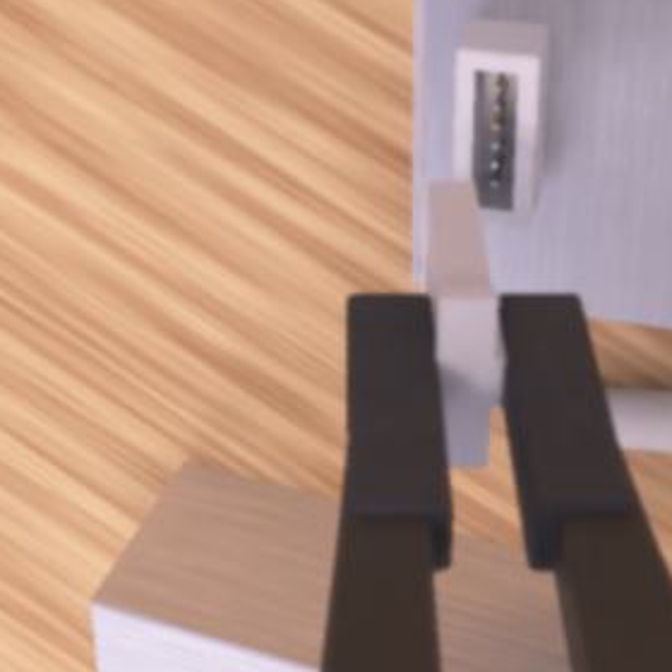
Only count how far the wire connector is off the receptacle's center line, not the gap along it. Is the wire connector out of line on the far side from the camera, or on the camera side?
On the far side from the camera, 1.8 mm.
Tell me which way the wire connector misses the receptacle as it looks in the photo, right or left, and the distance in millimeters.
Left, 0.9 millimeters
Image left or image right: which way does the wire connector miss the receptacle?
Image left
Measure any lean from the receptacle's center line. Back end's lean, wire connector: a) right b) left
a
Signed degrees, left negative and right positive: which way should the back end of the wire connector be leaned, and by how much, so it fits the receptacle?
-15°
